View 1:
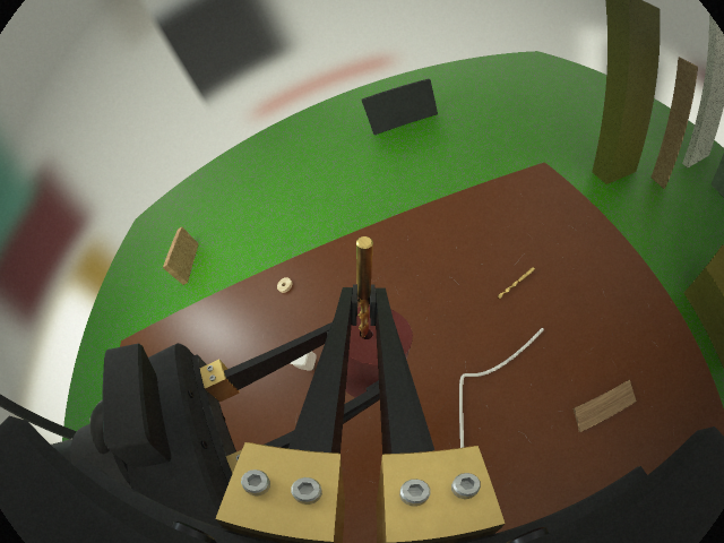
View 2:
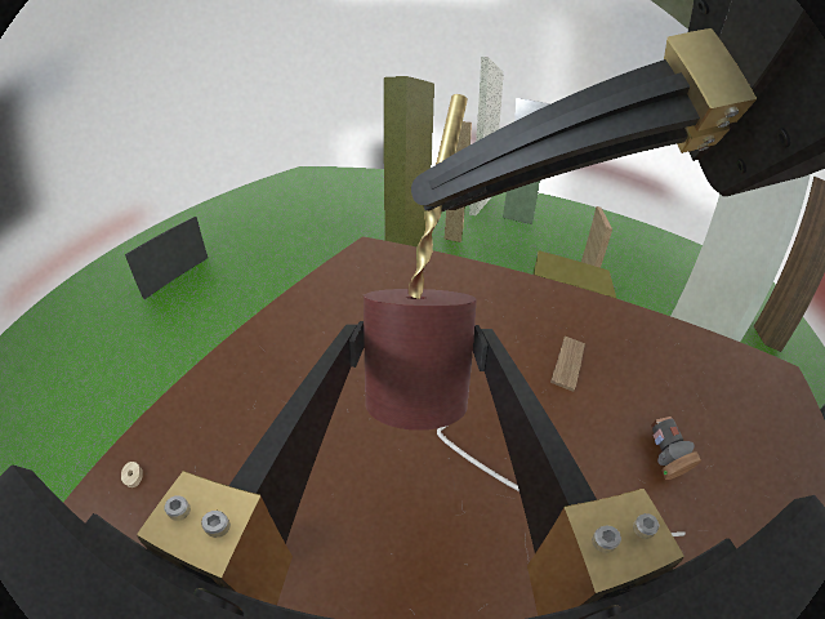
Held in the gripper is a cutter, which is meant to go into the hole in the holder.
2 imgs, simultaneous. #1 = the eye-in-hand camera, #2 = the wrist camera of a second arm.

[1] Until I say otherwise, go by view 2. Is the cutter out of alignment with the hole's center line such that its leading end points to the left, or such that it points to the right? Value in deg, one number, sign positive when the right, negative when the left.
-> -11
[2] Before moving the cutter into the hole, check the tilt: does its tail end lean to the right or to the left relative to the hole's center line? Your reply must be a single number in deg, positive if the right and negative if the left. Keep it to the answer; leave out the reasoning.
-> 11
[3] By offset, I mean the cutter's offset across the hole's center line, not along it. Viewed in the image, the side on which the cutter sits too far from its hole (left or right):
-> Left
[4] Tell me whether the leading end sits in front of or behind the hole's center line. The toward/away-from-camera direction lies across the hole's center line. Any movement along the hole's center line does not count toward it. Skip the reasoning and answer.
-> in front
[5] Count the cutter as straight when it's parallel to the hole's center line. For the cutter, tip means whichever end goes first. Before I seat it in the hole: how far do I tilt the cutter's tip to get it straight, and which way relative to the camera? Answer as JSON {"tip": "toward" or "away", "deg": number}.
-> {"tip": "toward", "deg": 11}
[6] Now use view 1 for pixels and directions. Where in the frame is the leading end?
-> (363,333)
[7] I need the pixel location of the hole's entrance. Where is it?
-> (366,333)
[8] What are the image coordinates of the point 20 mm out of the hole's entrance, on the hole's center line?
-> (368,311)
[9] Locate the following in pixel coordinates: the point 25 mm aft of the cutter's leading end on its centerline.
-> (363,313)
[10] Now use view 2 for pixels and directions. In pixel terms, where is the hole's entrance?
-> (416,297)
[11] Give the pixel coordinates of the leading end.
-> (414,295)
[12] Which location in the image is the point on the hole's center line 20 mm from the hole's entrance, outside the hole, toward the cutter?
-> (417,247)
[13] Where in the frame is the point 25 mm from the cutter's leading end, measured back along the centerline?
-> (428,234)
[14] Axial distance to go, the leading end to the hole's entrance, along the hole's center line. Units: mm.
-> 0.9 mm
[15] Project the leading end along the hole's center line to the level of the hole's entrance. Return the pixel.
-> (413,298)
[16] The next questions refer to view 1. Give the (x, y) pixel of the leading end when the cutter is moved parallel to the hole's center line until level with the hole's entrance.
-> (363,334)
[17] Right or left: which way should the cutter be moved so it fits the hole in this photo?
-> right
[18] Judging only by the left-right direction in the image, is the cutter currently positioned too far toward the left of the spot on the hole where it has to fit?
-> Yes
